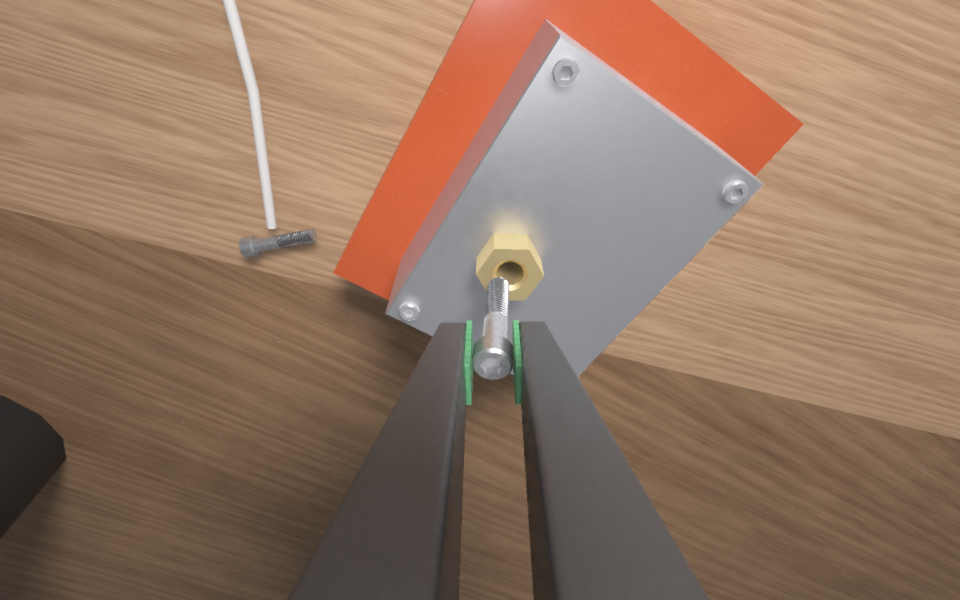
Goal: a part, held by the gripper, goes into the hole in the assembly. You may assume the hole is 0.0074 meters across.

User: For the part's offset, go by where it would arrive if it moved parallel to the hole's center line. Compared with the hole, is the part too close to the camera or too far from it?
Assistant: Too far

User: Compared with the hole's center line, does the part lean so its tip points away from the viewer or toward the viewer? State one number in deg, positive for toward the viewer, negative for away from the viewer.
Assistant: 1

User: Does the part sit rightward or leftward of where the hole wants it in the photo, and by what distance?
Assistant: Leftward, 3.2 mm

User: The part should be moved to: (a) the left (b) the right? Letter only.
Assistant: b

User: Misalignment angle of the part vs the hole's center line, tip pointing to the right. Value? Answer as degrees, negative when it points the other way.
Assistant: 4

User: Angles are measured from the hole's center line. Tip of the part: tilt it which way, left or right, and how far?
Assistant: 4° to the left

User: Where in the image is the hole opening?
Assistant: x=510, y=275

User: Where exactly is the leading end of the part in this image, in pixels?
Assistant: x=498, y=285

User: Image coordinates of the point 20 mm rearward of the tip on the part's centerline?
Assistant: x=495, y=331

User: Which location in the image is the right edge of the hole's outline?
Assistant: x=523, y=274

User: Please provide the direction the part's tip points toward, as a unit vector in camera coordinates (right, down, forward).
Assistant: [0.07, -0.58, 0.81]

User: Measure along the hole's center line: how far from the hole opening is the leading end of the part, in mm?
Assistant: 0.3 mm

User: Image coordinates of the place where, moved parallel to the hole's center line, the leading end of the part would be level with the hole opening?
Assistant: x=498, y=285
